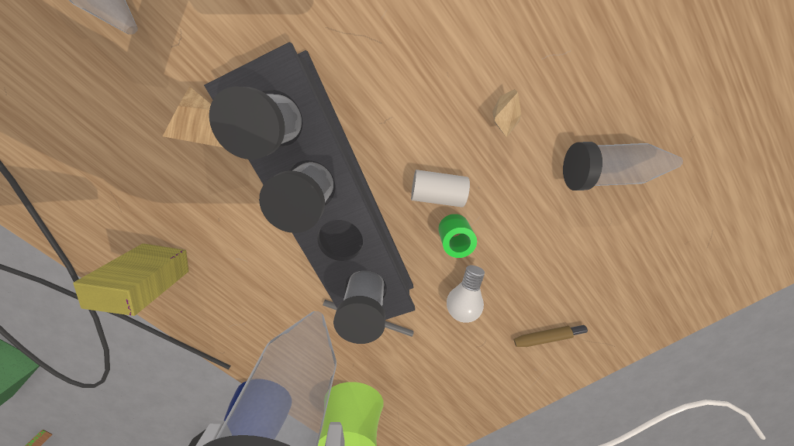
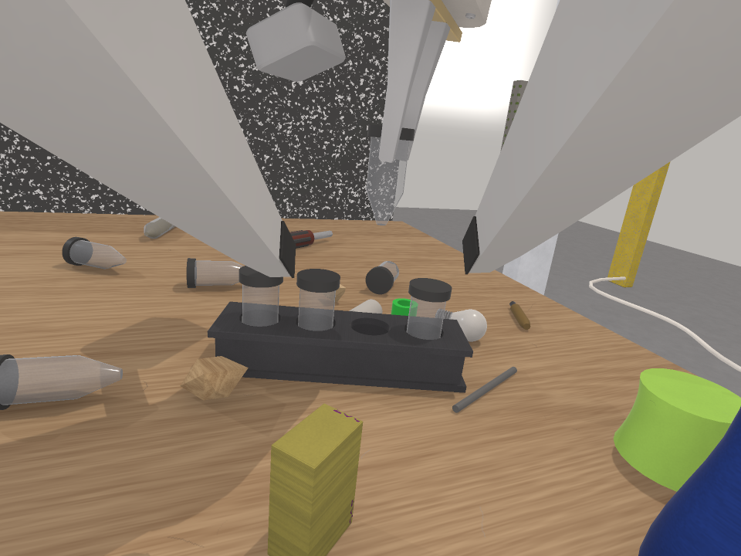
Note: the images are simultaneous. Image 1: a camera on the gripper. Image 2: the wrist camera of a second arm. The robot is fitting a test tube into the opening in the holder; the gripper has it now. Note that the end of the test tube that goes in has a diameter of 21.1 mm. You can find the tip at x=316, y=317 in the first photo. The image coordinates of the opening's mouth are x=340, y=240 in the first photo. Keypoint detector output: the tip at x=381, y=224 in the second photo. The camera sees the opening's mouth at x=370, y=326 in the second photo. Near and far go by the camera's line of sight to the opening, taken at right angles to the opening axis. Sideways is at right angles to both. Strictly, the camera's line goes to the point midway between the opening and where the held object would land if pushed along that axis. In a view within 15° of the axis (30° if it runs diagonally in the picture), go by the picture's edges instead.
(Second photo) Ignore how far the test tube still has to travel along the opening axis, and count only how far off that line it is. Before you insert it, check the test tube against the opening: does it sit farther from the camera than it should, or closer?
Farther
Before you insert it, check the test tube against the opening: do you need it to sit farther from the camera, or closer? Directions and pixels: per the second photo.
Closer
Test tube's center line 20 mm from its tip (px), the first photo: x=298, y=363
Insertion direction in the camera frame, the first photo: [0.01, -0.40, 0.91]
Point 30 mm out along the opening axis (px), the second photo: x=375, y=280
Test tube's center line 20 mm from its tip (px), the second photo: x=384, y=189
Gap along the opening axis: 62.9 mm
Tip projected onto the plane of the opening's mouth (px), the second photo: x=370, y=323
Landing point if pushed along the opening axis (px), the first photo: x=346, y=239
